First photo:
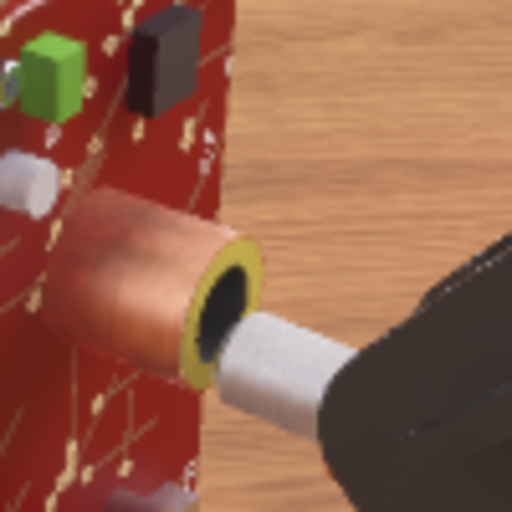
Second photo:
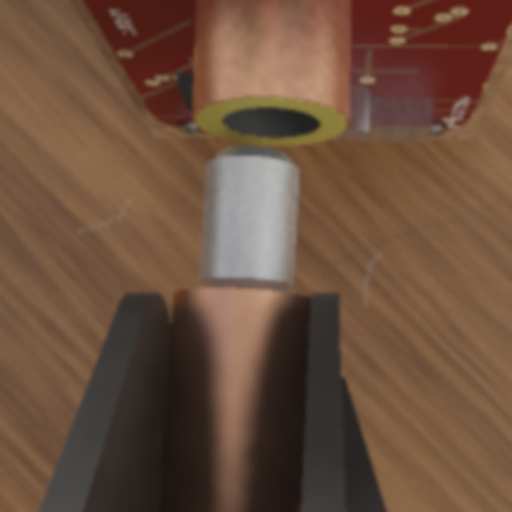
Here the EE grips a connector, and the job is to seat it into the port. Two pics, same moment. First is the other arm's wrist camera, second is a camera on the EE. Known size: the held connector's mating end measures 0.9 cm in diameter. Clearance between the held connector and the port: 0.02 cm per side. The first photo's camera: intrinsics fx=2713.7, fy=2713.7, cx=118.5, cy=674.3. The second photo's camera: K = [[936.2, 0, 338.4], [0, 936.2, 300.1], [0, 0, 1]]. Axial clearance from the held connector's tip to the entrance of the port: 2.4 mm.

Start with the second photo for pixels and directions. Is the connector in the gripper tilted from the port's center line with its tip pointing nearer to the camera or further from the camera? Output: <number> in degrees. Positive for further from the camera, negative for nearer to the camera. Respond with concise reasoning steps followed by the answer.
If it were straight, the connector would be seen about 73° from end-on
It's seen about 75° from end-on
Its rear end leans 75 - 73 = 2° further from the camera, so its tip points nearer to the camera
So: -2

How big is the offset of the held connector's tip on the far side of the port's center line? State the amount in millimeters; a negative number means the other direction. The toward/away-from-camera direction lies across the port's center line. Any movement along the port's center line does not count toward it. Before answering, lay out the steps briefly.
The second photo: tip at [253, 154], port at [271, 123]
The first photo: tip at [232, 353], port at [222, 314]
Let g be the gap along the axis, d the offset away from the second photo's camera, and s the offset to the right in the second photo
s ≈ -1.6 mm
In the second photo it looks 3.1 mm out along the axis: 0.95 g + 0.32 d = 3.1
In the first photo it looks 3.0 mm across the axis (down is positive): 0.89 d - 0.46 s = 3.0
Solving: g = 2.4 mm, d = 2.5 mm
So: 2.5

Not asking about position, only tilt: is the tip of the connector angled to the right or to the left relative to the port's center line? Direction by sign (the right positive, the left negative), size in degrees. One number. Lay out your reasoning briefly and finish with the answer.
Tip at [253, 154]
30 mm back along its center line: [236, 466]
If it were straight, that would be at [246, 467]
The difference has a component of 10.5 px to the left
At about 10.74 px/mm, that's 10.5 / 10.74 = 1.0 mm
Its rear end leans asin(1.0 / 30) = 2° that way, so its tip points to the right
So: 2

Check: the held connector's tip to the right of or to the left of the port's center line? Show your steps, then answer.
Tip at [253, 154], port at [271, 123]
Gap along the axis ≈ 2.4 mm
Pushed straight in, it lands at [254, 130]
Its miss has a component of 17.1 px to the left
Scale that way ≈ 10.4 px/mm
Offset = 17.1 / 10.4 = 1.6 mm
So: Left

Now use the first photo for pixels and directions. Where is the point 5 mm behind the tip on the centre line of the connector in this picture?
[278, 372]

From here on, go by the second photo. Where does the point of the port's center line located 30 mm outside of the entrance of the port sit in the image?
[265, 441]

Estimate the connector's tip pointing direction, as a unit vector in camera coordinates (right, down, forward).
[0.04, -0.99, 0.11]

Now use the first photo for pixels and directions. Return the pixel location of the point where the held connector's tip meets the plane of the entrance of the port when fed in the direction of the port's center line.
[209, 345]

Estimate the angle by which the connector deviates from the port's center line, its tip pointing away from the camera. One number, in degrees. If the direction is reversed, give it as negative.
1
